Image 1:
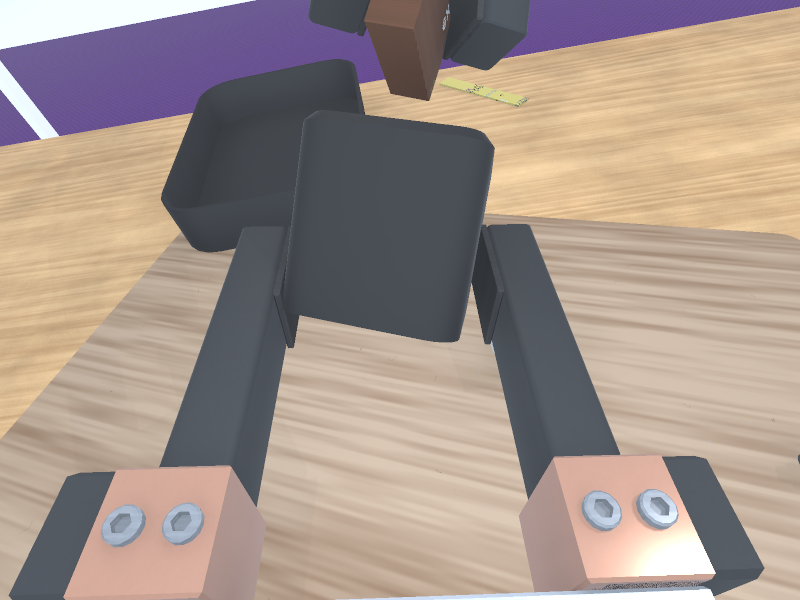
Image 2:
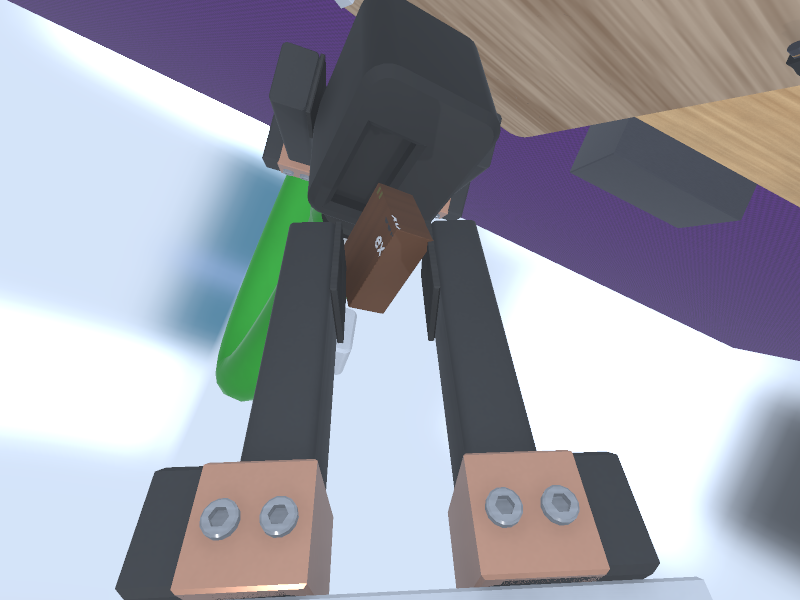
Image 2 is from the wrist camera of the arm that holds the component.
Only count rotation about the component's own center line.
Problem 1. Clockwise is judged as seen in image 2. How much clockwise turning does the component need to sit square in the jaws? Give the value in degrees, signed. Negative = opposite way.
-29.1
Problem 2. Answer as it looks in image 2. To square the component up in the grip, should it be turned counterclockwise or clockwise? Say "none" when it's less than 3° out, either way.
counterclockwise
